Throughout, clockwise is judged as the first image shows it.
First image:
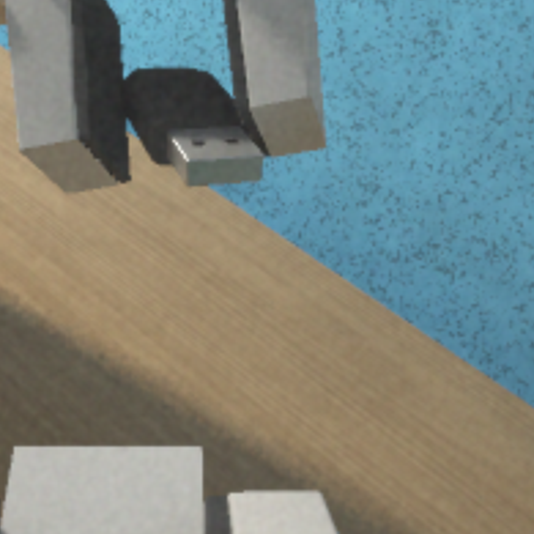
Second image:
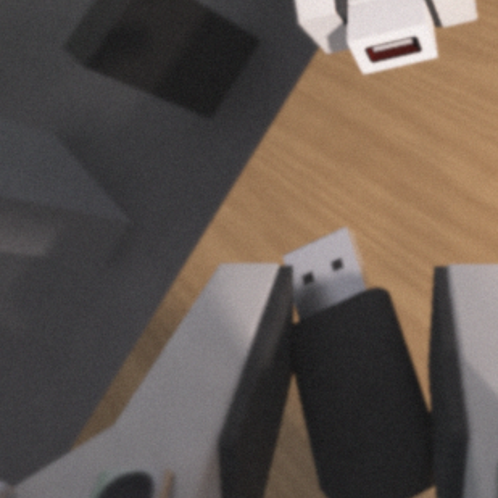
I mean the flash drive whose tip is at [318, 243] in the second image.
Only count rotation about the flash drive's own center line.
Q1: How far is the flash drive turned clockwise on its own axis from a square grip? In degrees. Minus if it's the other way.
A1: 17

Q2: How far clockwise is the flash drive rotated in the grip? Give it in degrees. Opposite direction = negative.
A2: 17

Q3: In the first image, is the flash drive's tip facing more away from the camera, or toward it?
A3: Toward
